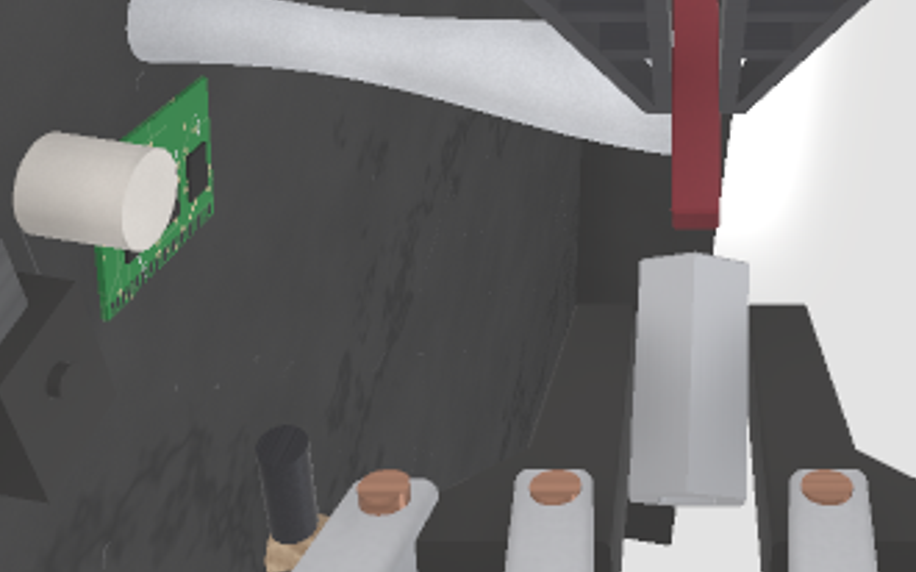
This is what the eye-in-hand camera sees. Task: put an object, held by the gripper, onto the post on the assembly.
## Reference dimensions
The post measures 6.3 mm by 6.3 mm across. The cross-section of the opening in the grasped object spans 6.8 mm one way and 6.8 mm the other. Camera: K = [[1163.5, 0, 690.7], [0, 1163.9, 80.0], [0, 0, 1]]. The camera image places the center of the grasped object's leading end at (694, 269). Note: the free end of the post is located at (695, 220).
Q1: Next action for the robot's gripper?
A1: It's lined up and straight, so slide it straight on.
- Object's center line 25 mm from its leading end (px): (688, 476)
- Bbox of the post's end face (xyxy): [674, 213, 717, 228]
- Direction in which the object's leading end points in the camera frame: [0.03, -0.90, 0.43]
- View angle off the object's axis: 73.5 deg
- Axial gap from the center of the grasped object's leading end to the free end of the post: 6.5 mm
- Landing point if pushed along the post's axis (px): (694, 221)
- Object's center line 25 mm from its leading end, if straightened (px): (695, 475)
